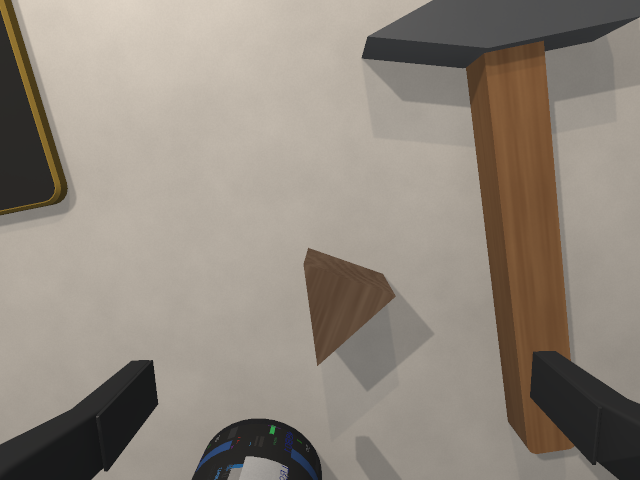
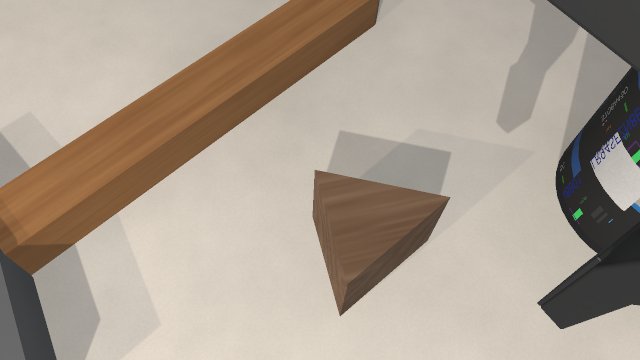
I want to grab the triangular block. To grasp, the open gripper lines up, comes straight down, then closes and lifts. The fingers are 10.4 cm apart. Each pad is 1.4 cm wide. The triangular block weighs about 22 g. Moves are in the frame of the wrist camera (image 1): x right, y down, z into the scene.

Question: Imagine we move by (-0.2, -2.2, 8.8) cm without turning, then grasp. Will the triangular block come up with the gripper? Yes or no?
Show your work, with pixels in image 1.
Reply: Open fingertips: (228, 275) and (428, 269)
Their height above the table: 1.0 cm
Way in: clear.
The fingers overlap it by 2.8 cm from their tips.
Width at the pads: 4.0 cm
Once gripped, the pads press on it about 5° from head-on.
Weight: about 22 g
Center of mass: (337, 296), 1.1 cm horizontally from the middle of where it's gripped
The pads can hold that.
Answer: Yes

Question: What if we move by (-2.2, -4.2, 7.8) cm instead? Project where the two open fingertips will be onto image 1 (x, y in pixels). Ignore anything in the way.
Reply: (182, 236) and (392, 229)
